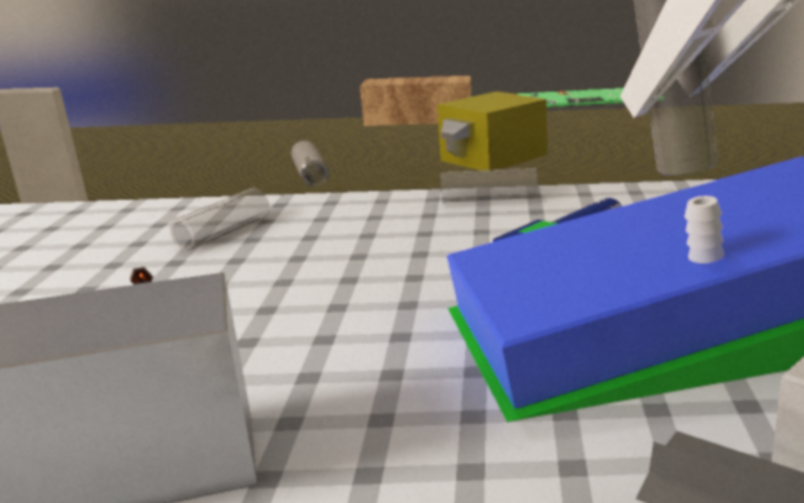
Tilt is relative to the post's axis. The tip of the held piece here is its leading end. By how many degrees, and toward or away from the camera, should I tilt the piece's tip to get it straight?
4 degrees, away from the camera.
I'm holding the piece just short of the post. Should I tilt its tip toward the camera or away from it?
Away from the camera.
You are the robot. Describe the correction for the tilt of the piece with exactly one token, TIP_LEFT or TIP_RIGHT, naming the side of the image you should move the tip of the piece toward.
TIP_LEFT
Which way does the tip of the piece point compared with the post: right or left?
Right
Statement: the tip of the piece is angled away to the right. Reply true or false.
true
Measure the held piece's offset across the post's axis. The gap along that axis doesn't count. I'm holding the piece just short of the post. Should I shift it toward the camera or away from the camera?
I should shift it away from the camera.
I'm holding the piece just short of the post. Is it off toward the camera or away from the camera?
It's off toward the camera.
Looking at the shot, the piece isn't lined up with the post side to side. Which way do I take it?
Right
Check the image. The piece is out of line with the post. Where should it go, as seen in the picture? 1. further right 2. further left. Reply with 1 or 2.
1
